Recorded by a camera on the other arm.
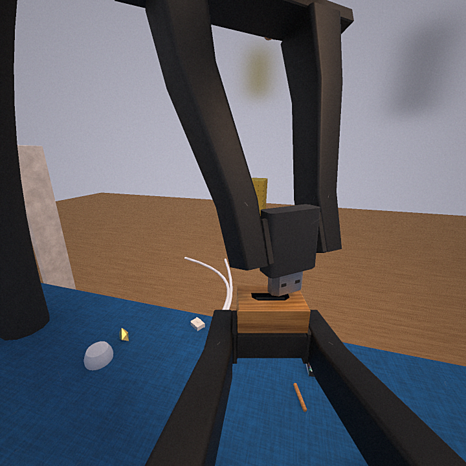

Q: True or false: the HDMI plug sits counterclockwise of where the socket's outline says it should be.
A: True.
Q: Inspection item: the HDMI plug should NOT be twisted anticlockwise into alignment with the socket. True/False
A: True
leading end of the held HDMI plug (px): (286,290)
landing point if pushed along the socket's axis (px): (285,297)
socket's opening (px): (270,296)
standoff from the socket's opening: 3 mm
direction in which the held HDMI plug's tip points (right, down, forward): [0.03, 0.96, 0.29]
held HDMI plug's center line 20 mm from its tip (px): (288,241)
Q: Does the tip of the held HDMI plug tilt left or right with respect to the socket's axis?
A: right
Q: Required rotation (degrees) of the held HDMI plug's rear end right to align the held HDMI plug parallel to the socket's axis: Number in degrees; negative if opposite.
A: 2
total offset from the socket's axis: 6 mm
